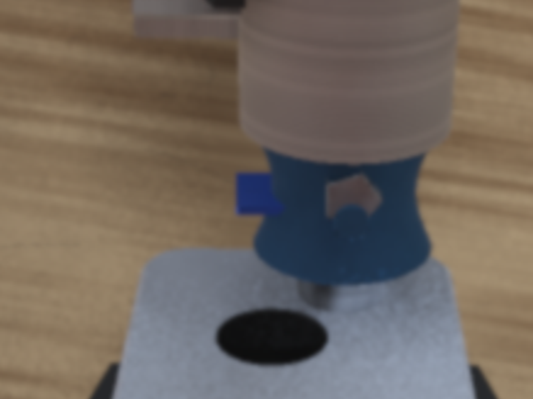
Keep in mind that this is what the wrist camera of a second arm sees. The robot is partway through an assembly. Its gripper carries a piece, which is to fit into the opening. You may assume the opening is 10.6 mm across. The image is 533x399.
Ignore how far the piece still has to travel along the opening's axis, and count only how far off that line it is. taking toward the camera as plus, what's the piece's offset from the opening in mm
-8.9 mm
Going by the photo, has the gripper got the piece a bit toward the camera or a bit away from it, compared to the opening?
A bit away from the camera, 8.9 mm.
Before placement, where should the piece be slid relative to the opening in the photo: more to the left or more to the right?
It should be slid more to the left.
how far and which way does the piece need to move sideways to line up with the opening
6.9 mm left
